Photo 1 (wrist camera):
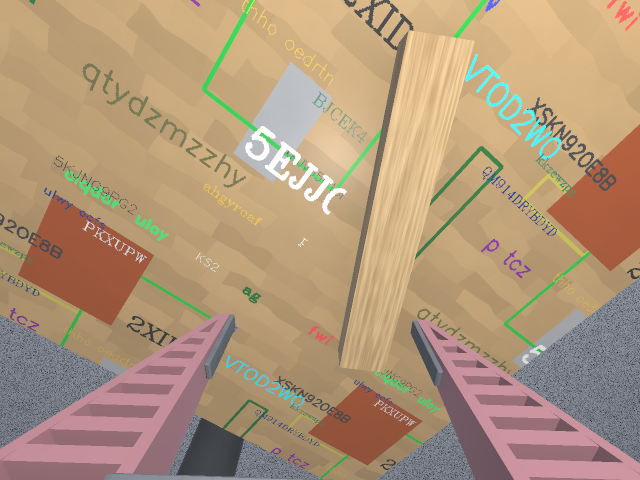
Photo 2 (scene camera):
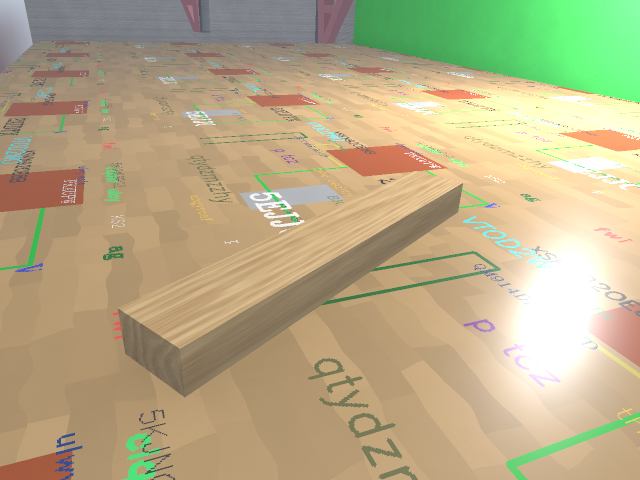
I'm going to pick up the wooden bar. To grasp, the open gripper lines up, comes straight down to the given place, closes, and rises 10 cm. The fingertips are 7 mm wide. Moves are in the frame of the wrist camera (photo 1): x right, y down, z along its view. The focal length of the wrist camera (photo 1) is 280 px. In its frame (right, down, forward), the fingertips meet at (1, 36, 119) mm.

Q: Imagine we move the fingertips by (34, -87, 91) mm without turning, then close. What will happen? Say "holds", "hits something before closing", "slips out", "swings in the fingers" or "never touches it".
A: hits something before closing
